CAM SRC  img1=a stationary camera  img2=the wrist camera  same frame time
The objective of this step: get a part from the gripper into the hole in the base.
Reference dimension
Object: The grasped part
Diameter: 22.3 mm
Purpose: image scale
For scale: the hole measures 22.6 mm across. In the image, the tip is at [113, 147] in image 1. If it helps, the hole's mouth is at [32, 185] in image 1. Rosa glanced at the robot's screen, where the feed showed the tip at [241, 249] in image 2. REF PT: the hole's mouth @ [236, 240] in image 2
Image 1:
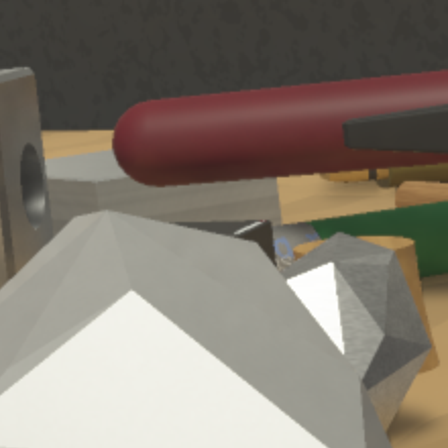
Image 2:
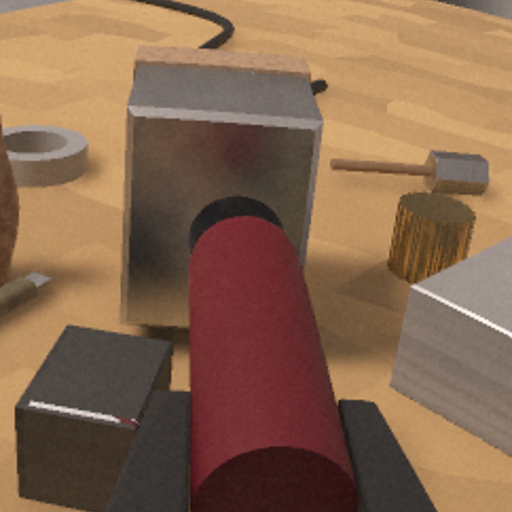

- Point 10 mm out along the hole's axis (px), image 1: [69, 183]
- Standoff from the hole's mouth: 2.26 cm
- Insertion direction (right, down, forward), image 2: [0.09, -0.57, 0.82]

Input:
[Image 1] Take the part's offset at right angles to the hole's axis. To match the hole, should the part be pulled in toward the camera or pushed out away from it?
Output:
Pushed out

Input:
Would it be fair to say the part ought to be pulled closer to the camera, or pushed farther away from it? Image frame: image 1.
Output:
pushed
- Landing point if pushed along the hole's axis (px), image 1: [28, 153]
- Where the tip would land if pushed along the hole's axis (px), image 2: [238, 207]

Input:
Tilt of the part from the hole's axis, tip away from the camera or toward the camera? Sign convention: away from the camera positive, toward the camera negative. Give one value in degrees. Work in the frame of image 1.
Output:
-1
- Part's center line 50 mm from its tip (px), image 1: [316, 128]

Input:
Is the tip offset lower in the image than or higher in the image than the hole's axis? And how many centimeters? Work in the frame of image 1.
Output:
Higher, 0.85 cm
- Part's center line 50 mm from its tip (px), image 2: [259, 379]
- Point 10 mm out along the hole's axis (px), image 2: [237, 259]

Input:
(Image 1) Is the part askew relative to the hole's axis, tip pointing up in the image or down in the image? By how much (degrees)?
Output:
Down, 1°

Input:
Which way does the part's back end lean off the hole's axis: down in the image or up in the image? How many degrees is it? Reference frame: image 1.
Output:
Up, 1°
